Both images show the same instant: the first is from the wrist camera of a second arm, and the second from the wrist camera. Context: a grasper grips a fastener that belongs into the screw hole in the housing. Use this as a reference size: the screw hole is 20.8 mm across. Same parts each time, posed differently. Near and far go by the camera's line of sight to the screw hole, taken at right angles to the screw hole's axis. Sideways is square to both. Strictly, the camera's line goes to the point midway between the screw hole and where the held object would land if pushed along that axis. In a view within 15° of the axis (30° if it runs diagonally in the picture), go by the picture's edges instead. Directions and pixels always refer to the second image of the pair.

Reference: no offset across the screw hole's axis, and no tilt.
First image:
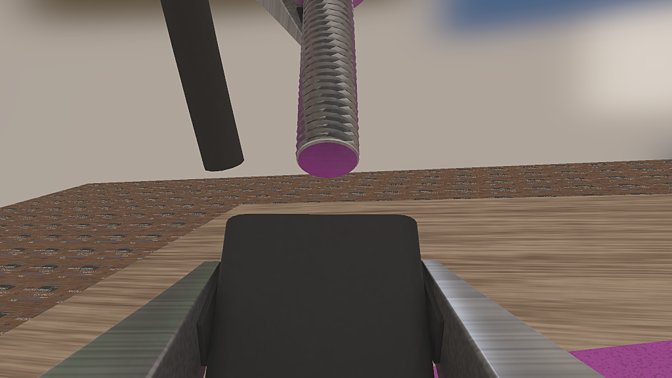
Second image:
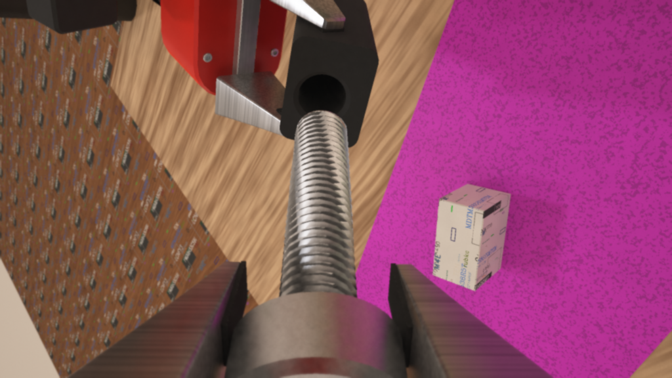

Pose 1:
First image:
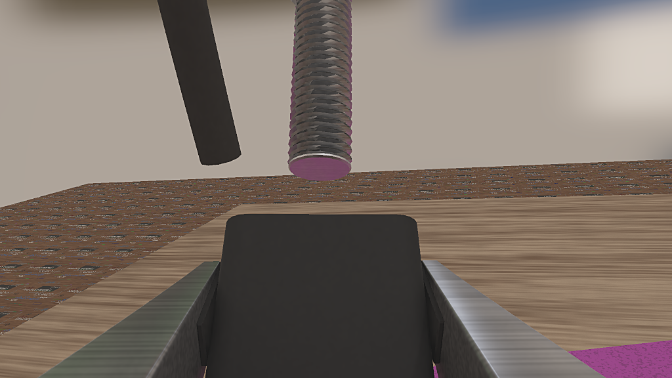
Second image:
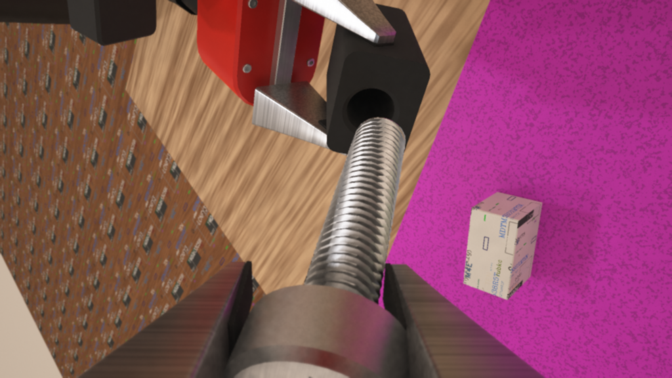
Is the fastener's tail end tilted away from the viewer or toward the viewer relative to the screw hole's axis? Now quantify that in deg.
4 degrees toward
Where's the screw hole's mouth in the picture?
[370, 112]
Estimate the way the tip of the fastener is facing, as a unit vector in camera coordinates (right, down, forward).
[0.20, -0.57, 0.80]
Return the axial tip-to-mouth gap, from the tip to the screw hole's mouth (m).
0.025

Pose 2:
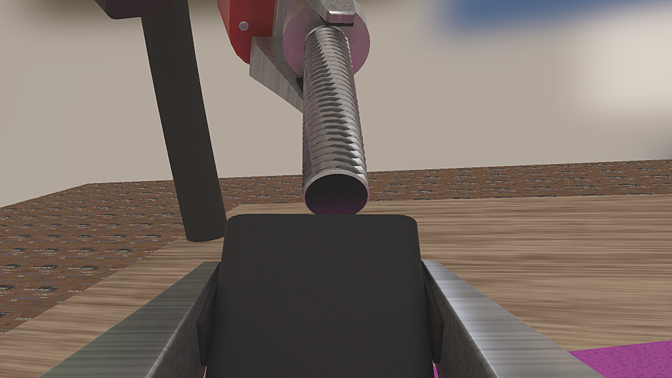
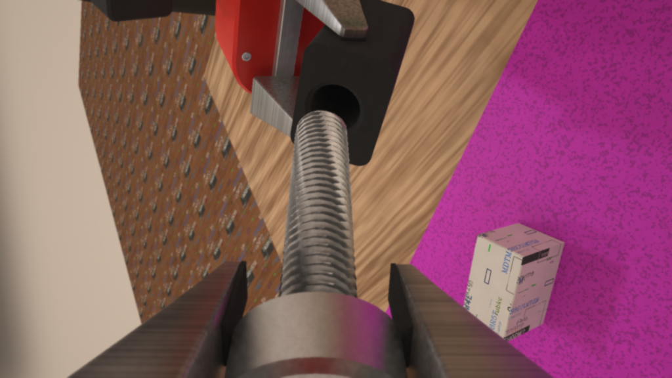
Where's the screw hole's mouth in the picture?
[333, 110]
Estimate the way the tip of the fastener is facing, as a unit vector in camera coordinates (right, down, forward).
[-0.01, -0.60, 0.80]
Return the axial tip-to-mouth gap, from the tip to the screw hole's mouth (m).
0.014

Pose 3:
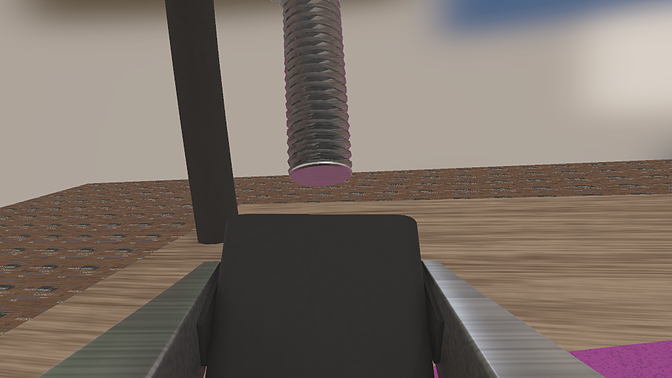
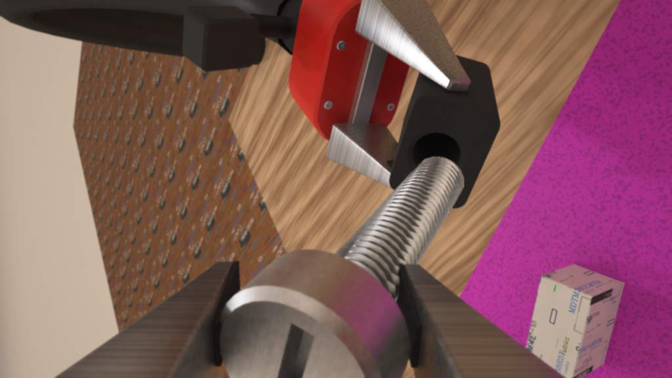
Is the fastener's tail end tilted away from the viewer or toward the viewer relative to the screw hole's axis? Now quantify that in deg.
7 degrees toward
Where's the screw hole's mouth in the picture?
[436, 156]
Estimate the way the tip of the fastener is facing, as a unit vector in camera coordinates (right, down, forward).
[0.44, -0.36, 0.82]
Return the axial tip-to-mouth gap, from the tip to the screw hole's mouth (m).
0.023

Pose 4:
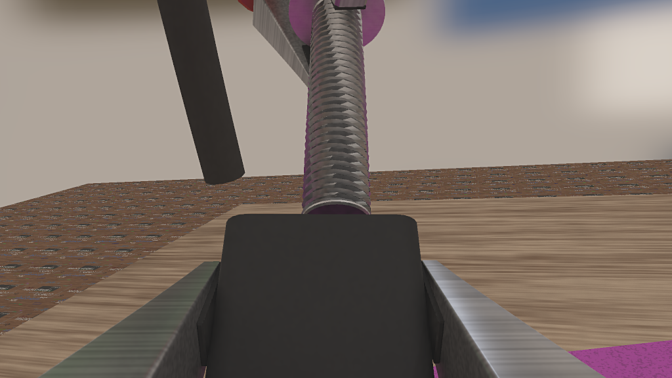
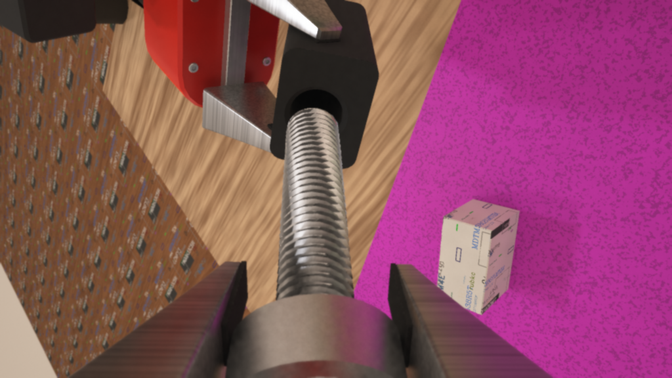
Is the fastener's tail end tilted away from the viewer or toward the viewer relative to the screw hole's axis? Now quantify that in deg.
1 degree away
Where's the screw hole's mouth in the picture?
[316, 116]
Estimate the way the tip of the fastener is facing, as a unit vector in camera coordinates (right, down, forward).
[-0.05, -0.62, 0.79]
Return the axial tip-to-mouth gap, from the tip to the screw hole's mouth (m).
0.006
